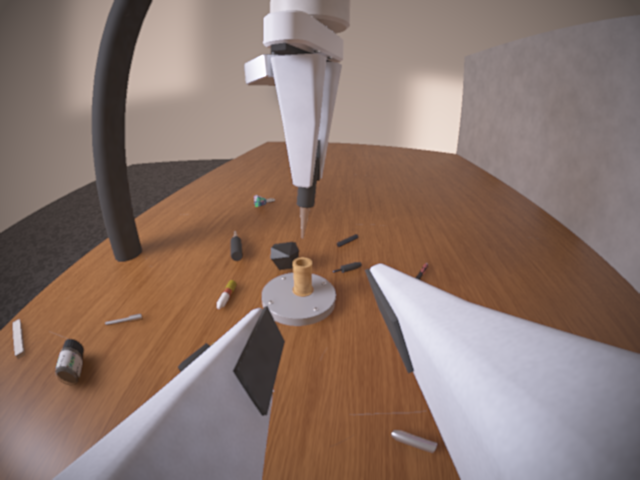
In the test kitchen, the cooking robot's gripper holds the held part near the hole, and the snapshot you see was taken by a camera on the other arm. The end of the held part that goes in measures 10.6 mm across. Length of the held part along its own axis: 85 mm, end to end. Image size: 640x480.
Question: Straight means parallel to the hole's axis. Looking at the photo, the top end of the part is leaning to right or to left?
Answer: right
